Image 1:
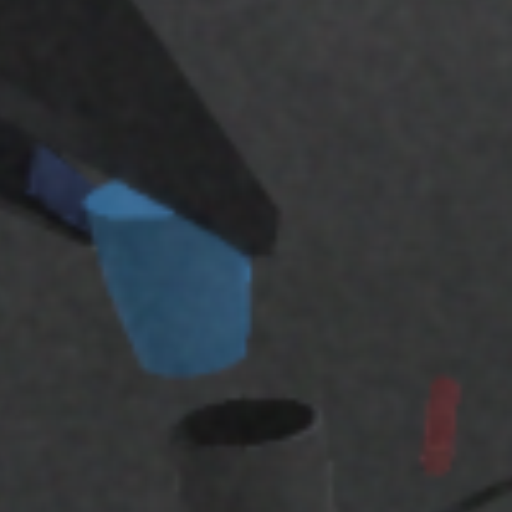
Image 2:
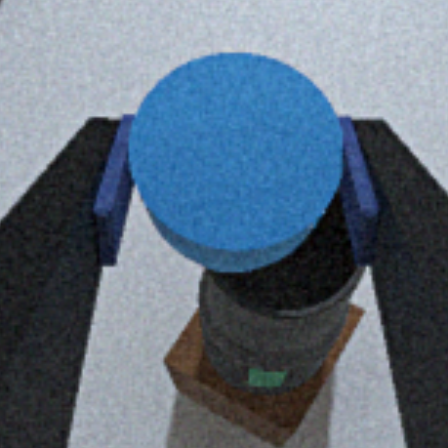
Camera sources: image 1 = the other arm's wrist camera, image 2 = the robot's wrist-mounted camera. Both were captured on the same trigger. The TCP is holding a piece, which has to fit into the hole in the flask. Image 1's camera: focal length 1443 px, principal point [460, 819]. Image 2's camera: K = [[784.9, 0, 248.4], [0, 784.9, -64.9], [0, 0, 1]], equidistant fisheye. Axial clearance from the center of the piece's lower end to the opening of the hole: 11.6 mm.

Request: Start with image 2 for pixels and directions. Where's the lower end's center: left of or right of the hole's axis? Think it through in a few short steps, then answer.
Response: Lower end at [231, 213], hole at [286, 237]
Gap along the axis ≈ 11.6 mm
Pushed straight in, it lands at [231, 237]
Its miss has a component of 55.0 px left
Scale that way ≈ 5.87 px/mm
Offset = 55.0 / 5.87 = 9.4 mm
So: Left

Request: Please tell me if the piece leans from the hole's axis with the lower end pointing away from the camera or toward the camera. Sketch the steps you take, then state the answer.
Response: Lower end at [231, 213]
20 mm back along its center line: [234, 170]
If it were straight, that would be at [232, 161]
The difference has a component of 8.6 px toward the camera
At about 6.66 px/mm, that's 8.6 / 6.66 = 1.3 mm
Its upper end leans asin(1.3 / 20) = 4° that way, so its lower end points away from the camera
So: Away

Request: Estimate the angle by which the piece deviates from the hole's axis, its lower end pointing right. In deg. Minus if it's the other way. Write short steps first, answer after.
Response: Lower end at [231, 213]
20 mm back along its center line: [234, 170]
If it were straight, that would be at [232, 161]
The difference has a component of 3.9 px right
At about 7.41 px/mm, that's 3.9 / 7.41 = 0.5 mm
Its upper end leans asin(0.5 / 20) = 1° that way, so its lower end points left
So: -1

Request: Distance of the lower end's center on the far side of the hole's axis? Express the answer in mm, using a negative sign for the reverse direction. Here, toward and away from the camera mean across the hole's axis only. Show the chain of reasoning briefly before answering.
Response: Image 2: lower end at [231, 213], hole at [286, 237]
Image 1: lower end at [193, 354], hole at [245, 421]
Let g be the gap along the axis, d the offset away from image 2's camera, and s the offset to the right in image 2
s ≈ -9.4 mm
In image 2 it looks 2.1 mm out along the axis: 0.34 g + 0.94 d + 0.1 s = 2.1
In image 1 it looks 12.7 mm out along the axis: 0.94 g + 0.25 d - 0.22 s = 12.7
Solving: g = 11.6 mm, d = -0.9 mm
So: -0.9
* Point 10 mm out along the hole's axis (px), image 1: [237, 368]
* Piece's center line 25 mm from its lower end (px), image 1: [167, 215]
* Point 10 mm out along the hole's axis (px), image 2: [290, 217]
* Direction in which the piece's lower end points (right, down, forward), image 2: [-0.04, 0.61, 0.79]
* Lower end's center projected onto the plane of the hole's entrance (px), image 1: [203, 415]
